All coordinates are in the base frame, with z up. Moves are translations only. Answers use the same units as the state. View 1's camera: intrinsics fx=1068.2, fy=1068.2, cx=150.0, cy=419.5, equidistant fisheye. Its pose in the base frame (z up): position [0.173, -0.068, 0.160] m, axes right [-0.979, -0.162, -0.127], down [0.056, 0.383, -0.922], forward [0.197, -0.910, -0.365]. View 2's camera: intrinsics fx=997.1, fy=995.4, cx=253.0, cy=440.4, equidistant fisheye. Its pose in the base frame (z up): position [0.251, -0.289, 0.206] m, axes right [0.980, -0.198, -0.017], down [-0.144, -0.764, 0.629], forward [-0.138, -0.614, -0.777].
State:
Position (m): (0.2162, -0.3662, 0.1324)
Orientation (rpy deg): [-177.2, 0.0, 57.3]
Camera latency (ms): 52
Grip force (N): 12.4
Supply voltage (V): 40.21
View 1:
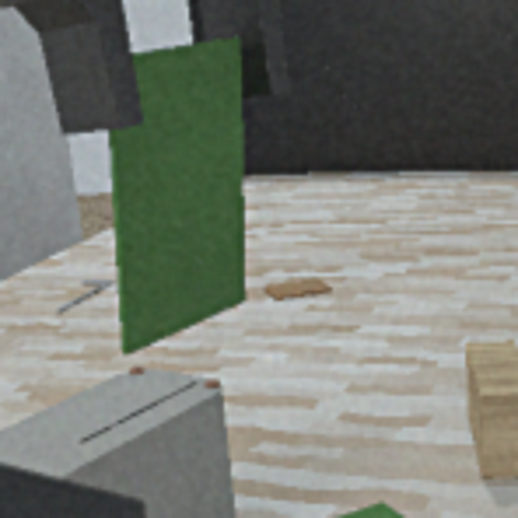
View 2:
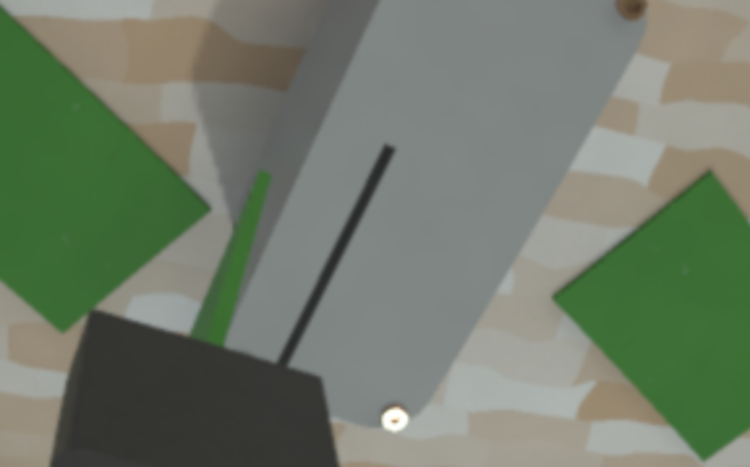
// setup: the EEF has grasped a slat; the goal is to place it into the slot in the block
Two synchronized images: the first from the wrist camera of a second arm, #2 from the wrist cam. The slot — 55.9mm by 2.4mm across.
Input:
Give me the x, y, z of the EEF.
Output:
(0.2162, -0.3662, 0.1324)
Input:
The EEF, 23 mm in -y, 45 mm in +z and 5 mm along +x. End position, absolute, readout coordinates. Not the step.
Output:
(0.2212, -0.3892, 0.1774)
